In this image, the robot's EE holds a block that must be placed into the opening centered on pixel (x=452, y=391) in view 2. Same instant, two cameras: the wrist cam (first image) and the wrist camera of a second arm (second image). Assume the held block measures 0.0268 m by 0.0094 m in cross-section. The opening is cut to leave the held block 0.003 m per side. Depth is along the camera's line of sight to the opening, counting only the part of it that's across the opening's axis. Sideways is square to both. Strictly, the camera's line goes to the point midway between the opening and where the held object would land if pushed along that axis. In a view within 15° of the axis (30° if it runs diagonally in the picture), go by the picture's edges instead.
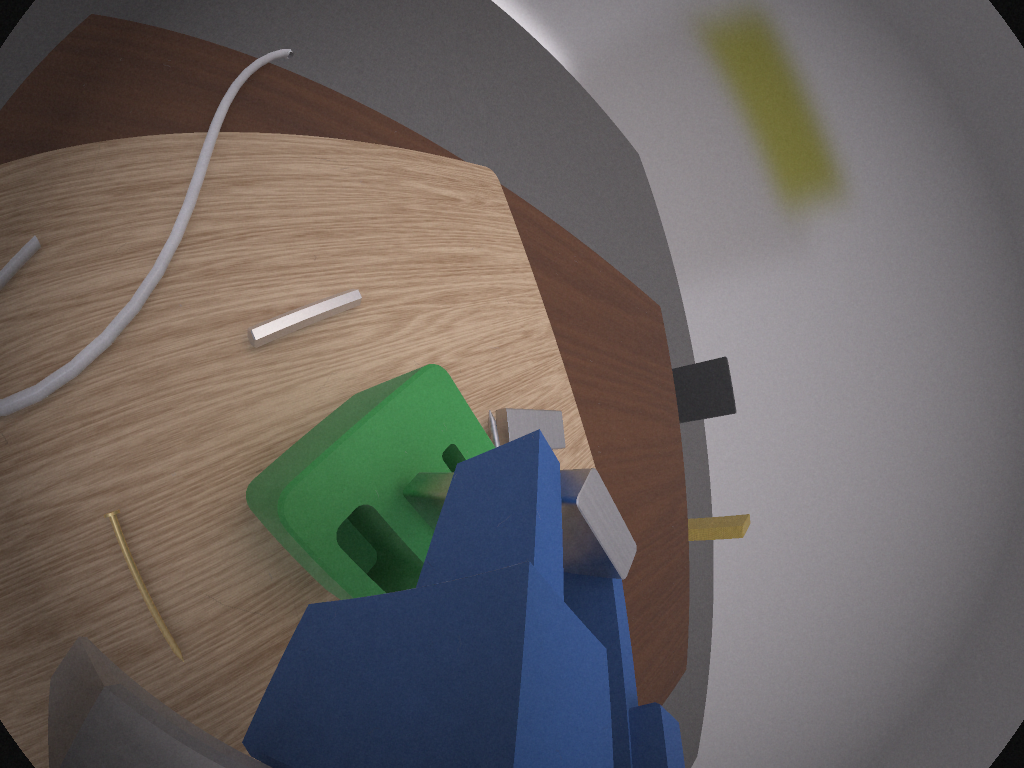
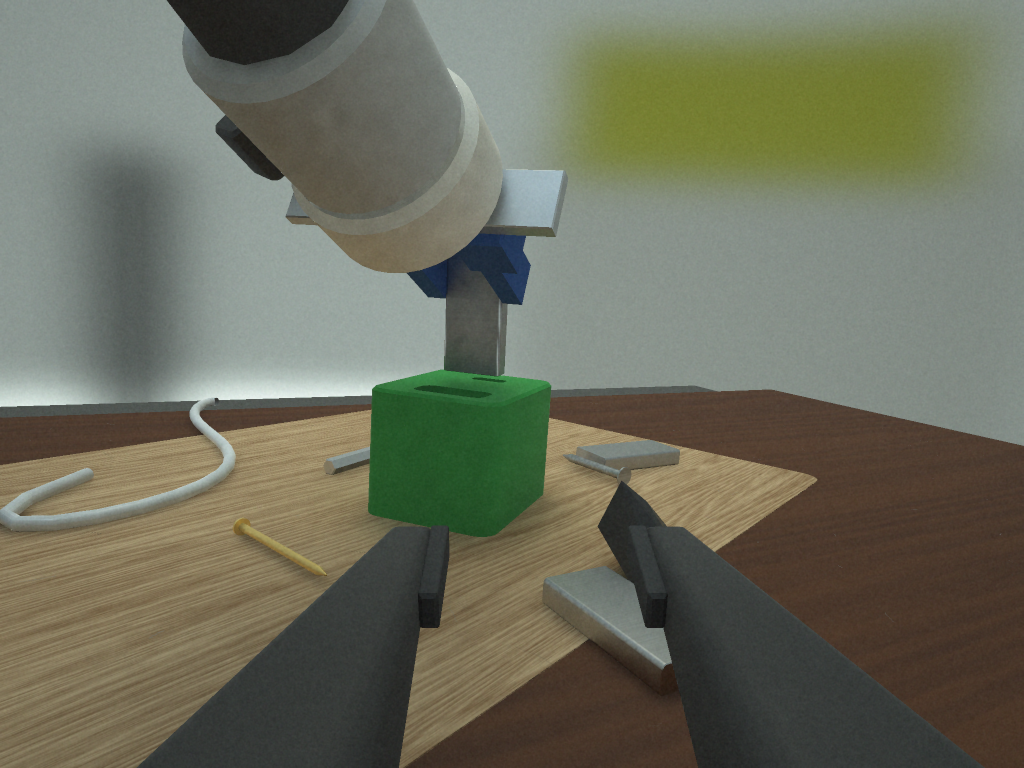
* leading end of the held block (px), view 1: (437, 513)
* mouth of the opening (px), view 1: (384, 556)
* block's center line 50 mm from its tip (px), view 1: (580, 527)
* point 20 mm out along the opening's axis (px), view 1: (424, 568)
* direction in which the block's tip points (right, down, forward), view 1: [-0.73, 0.18, 0.66]
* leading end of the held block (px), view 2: (474, 371)
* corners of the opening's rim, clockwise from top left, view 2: (410, 389), (427, 384), (495, 393), (480, 398)
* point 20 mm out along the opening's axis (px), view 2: (455, 344)
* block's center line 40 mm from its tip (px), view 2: (477, 282)
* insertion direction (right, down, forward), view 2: [-0.06, 0.99, 0.16]
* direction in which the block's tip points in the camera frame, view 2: [-0.05, 0.98, 0.19]
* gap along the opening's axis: 6.3 mm
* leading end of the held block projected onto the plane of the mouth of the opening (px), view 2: (473, 385)
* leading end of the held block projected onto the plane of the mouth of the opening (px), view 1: (424, 512)
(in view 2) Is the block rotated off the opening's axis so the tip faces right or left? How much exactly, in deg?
right, 1°
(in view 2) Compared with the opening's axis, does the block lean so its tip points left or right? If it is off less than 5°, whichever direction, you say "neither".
neither
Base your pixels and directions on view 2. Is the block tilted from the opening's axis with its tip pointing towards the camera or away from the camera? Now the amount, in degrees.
away, 2°
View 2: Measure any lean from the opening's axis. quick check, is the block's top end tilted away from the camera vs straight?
no
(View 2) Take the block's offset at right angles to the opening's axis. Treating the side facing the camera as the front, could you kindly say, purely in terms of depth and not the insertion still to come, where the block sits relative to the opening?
Behind it
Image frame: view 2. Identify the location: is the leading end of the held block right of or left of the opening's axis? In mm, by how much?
right, 8.8 mm
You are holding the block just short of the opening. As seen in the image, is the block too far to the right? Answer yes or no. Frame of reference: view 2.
Yes
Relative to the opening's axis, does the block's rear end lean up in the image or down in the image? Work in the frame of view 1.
down
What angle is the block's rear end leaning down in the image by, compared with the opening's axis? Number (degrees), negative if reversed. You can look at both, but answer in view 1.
2
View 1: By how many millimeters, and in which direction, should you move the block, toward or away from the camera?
11.5 mm toward the camera
